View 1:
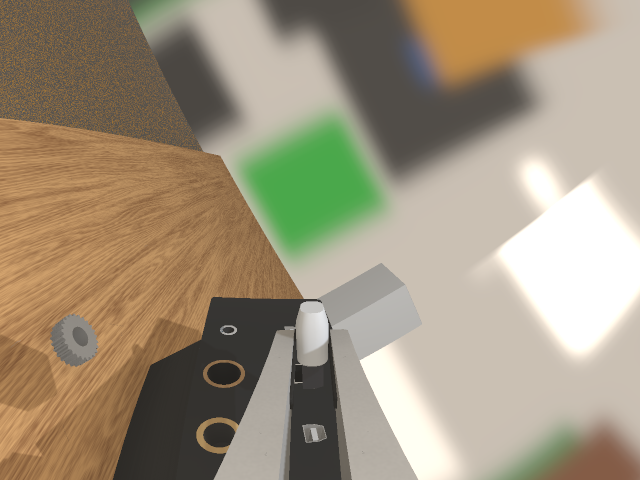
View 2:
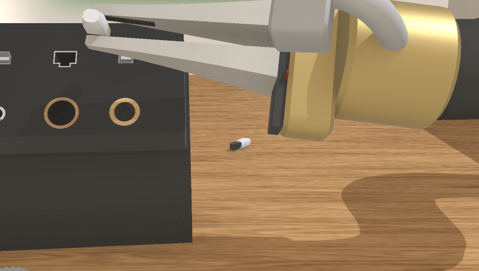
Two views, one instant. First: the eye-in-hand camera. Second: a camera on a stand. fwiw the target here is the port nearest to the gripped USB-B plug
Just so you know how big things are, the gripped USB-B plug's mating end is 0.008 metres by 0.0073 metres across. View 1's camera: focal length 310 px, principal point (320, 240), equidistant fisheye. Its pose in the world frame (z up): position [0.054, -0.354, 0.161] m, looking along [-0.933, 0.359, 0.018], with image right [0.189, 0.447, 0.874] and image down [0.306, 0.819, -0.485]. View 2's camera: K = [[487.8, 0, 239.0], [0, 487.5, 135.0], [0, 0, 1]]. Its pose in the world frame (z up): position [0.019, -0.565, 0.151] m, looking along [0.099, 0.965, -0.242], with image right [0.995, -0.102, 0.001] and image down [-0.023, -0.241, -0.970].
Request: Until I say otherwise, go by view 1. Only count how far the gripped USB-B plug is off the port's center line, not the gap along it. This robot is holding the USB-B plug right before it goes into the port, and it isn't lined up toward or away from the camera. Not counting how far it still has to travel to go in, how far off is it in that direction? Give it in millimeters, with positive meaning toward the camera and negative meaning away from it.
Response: -8.8 mm

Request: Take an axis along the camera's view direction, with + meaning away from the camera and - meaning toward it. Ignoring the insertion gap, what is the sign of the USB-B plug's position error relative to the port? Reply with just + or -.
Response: +

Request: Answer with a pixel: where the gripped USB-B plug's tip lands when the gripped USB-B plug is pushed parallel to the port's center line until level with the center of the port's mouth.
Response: (308, 415)

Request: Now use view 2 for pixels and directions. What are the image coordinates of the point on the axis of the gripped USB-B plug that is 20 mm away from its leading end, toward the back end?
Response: (96, 26)

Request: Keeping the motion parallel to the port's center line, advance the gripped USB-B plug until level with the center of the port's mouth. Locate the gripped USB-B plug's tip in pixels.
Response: (110, 58)

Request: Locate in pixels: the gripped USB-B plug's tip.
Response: (104, 41)

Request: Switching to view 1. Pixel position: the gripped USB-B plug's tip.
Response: (313, 382)

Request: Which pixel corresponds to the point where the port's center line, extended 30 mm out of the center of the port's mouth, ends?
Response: (323, 378)

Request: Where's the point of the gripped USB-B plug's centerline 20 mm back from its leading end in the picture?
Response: (312, 338)

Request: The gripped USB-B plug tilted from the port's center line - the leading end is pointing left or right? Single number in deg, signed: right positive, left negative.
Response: 6

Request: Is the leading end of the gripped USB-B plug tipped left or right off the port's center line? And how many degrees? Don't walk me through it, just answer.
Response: 6° right

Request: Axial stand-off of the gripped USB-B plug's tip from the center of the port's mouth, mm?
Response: 19.7 mm

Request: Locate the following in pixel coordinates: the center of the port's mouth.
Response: (314, 432)

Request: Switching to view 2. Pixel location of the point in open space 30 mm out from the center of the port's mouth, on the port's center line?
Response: (118, 31)

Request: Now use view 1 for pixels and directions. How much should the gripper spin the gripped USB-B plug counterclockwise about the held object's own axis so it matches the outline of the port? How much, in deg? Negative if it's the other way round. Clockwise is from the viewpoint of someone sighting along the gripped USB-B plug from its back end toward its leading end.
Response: 9

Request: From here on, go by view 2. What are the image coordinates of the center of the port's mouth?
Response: (125, 57)

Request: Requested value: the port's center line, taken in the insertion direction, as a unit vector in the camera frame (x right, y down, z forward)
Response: [-0.09, 0.33, 0.94]

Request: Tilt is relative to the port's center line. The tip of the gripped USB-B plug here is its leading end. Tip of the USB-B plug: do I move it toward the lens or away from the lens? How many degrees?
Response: Toward the lens, 5°

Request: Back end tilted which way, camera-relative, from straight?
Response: Toward the camera.
